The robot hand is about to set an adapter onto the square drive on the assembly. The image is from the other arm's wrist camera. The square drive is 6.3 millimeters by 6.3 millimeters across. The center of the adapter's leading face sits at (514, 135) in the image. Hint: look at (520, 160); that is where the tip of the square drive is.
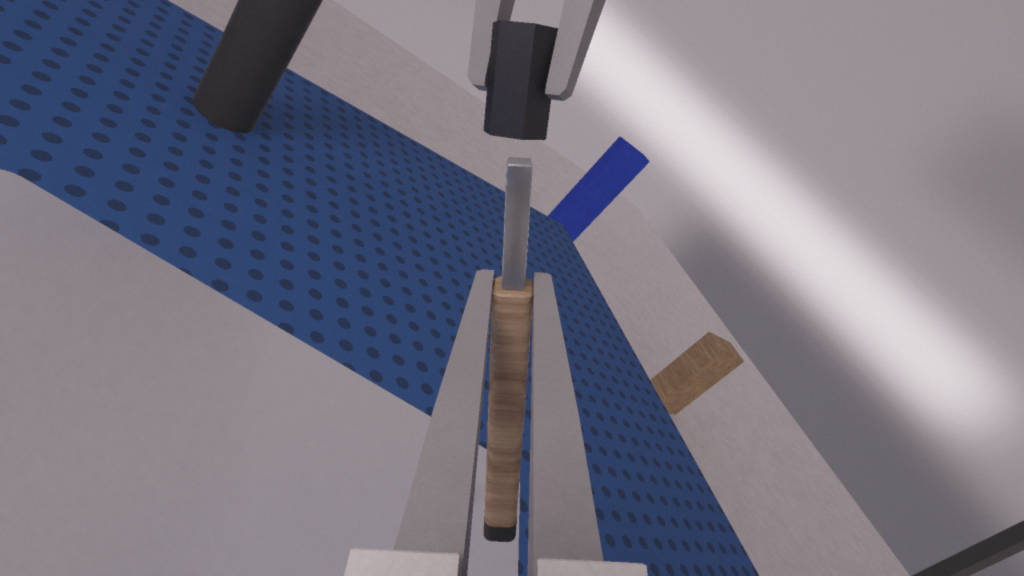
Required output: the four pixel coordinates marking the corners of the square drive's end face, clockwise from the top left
(507, 156), (532, 157), (533, 165), (506, 164)
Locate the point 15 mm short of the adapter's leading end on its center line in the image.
(521, 69)
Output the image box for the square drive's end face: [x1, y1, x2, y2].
[506, 156, 533, 165]
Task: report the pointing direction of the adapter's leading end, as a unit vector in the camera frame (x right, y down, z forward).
[-0.11, 0.93, 0.35]
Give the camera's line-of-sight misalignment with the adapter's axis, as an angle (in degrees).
85
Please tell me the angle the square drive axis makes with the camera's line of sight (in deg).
73
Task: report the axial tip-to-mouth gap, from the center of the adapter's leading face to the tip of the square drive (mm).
5.9
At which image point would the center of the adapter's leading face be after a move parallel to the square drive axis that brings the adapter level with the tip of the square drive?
(513, 160)
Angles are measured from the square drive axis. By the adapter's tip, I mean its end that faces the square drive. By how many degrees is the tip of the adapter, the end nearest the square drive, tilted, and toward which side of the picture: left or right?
3° to the left
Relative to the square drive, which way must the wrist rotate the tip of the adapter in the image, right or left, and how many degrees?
Right, 3 degrees
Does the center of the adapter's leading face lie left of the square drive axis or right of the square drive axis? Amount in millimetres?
1.7 mm left
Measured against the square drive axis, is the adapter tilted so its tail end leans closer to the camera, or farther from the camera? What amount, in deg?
9 degrees farther
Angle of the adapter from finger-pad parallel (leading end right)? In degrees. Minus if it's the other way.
0
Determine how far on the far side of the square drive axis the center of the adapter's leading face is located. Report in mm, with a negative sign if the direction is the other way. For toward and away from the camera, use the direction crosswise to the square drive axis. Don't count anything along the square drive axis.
0.3
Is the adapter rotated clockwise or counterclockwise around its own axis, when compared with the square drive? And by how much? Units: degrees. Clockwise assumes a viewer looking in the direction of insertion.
16 degrees clockwise
